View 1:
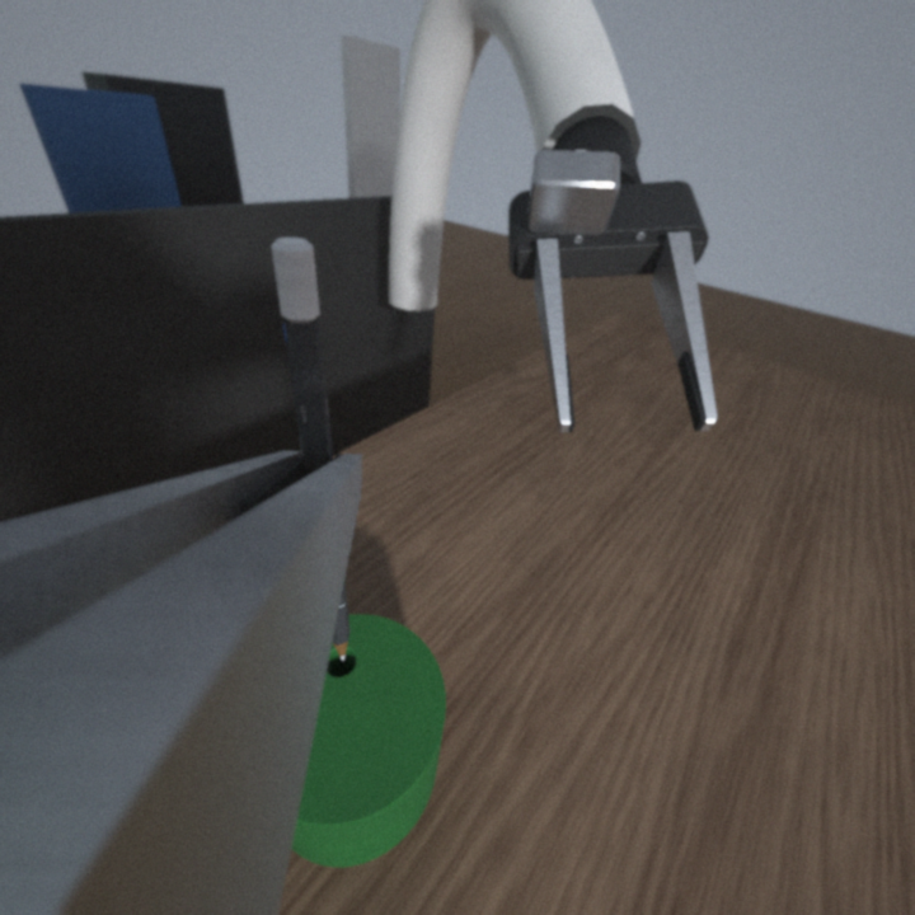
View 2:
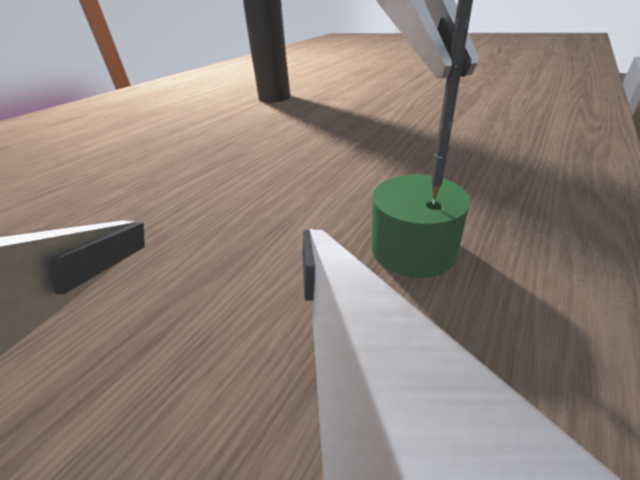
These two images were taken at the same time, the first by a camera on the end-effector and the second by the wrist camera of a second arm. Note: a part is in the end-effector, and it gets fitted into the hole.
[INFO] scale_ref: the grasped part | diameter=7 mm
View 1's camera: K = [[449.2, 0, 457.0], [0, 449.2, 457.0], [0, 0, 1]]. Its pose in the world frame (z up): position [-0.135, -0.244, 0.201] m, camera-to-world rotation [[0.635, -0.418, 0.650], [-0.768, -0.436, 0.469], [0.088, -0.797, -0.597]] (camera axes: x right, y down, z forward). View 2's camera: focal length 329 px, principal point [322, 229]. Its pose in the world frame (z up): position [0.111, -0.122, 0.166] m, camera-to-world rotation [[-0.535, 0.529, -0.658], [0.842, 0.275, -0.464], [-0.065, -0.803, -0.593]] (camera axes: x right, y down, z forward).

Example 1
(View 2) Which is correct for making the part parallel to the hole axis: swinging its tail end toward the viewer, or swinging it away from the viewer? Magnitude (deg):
0°

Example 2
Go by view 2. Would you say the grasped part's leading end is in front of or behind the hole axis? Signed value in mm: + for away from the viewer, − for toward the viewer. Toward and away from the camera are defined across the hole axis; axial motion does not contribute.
-0.5

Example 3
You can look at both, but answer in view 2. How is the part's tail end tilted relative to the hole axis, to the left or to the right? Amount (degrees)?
0°

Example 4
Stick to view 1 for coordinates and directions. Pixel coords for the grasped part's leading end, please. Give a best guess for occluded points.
[343, 659]

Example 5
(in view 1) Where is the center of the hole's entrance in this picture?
[340, 661]

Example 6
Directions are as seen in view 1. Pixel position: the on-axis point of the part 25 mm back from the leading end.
[338, 619]

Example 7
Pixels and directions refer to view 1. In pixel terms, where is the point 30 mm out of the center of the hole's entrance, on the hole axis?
[334, 612]

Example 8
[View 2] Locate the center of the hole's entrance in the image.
[434, 205]

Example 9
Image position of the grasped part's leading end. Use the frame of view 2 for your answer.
[433, 203]

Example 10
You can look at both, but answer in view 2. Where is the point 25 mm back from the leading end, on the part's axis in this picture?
[438, 170]

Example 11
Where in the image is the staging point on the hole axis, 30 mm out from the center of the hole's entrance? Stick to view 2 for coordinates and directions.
[440, 165]

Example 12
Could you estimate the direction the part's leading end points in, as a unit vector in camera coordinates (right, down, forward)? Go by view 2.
[0.07, 0.80, 0.59]

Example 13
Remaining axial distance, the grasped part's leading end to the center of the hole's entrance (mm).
1.5 mm

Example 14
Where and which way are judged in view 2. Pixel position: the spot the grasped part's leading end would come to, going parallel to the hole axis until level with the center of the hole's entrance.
[433, 205]

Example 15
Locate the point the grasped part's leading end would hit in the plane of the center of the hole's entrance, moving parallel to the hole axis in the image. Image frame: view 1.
[343, 661]
